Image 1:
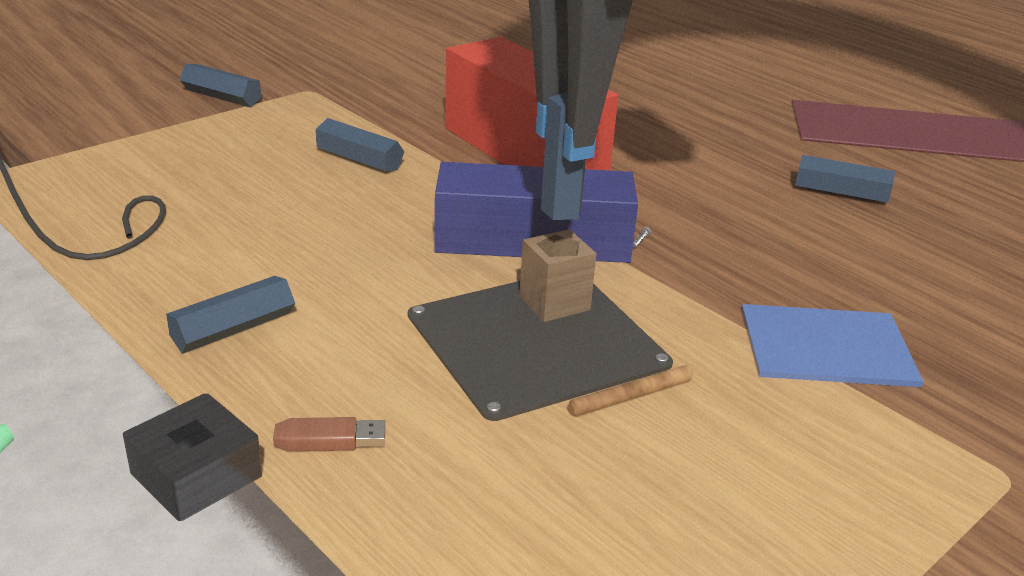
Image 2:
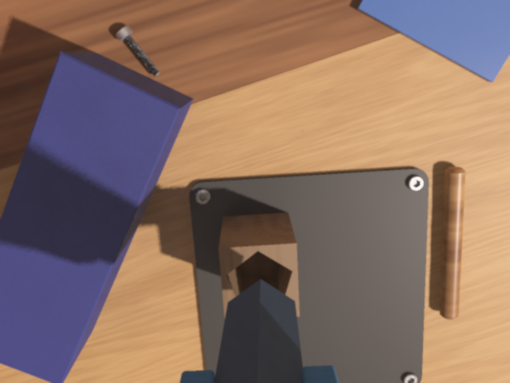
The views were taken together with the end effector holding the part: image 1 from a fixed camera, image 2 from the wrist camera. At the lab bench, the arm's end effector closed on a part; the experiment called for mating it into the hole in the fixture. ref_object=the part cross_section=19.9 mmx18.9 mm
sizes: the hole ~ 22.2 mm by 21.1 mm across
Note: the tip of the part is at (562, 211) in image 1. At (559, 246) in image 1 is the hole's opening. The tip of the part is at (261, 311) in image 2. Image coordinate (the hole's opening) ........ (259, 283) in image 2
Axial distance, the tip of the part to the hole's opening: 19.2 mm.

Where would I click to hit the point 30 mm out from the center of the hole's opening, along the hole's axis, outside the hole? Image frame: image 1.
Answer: (563, 191)
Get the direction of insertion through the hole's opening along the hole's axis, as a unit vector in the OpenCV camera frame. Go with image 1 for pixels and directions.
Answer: [-0.05, 0.84, 0.54]
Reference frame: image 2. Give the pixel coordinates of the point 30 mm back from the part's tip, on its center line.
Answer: (260, 373)
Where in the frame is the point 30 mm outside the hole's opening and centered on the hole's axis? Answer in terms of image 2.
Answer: (262, 331)
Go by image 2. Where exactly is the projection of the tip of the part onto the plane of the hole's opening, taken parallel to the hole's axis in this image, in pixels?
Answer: (259, 282)
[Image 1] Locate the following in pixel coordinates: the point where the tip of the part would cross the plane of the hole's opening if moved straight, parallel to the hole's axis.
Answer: (559, 246)
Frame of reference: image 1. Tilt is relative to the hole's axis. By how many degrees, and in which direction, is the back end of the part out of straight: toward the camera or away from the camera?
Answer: 3°, away from the camera
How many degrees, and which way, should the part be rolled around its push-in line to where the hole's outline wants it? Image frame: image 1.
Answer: 2° counterclockwise.
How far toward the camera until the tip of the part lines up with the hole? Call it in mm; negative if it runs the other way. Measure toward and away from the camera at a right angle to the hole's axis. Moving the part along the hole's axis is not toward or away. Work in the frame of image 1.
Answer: 0.1
